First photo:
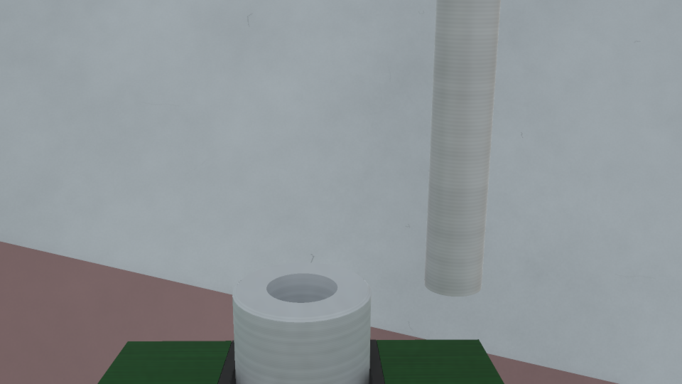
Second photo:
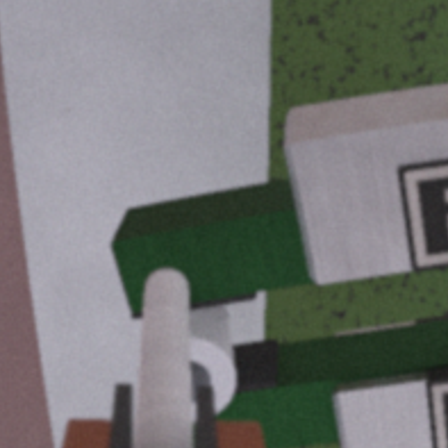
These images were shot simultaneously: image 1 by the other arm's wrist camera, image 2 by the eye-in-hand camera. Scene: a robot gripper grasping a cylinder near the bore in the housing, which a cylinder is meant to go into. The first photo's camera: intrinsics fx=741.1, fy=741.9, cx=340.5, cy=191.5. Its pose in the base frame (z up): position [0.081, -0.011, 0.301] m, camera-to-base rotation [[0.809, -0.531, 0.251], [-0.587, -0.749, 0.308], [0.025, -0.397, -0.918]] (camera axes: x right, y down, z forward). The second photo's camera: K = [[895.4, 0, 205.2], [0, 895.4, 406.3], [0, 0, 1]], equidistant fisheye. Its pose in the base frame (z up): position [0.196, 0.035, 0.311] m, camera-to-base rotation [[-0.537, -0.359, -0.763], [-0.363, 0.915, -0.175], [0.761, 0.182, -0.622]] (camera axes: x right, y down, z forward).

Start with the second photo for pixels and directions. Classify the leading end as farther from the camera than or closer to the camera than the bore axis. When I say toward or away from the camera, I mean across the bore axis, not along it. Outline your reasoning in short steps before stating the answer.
The second photo: leading end at (166, 288), bore at (186, 382)
The first photo: leading end at (452, 284), bore at (302, 287)
Let g be the gap along the axis, d the offset away from the second photo's camera, and s the offset to the right in the second photo
s ≈ -3.0 mm
In the second photo it looks -13.7 mm out along the axis: 0.51 g + 0.86 d + 0.02 s = -13.7
In the first photo it looks 0.0 mm out along the axis: 0.91 g + 0.11 d - 0.39 s = 0.0
Solving: g = 0.7 mm, d = -16.3 mm
Answer: Closer

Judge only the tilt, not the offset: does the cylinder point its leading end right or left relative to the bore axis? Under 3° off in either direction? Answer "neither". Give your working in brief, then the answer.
Leading end at (166, 288)
30 mm back along its center line: (164, 395)
If it were straight, that would be at (164, 395)
The difference has a component of 0.0 px right
At about 8.6 px/mm, that's 0.0 / 8.6 = 0.0 mm
Its back end leans asin(0.0 / 30) = 0° that way
Answer: neither
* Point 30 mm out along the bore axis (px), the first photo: (299, 8)
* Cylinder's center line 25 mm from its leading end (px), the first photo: (465, 53)
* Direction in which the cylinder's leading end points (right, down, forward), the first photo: [-0.01, 0.96, 0.29]
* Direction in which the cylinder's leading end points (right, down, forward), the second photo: [-0.03, -0.53, 0.85]
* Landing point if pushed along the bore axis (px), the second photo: (166, 286)
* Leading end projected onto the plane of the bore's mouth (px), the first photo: (452, 290)
